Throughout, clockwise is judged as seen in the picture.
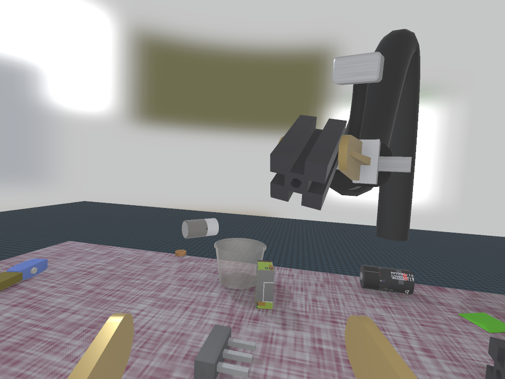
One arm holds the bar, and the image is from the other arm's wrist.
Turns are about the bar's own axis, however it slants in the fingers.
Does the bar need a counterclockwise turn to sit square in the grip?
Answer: Yes
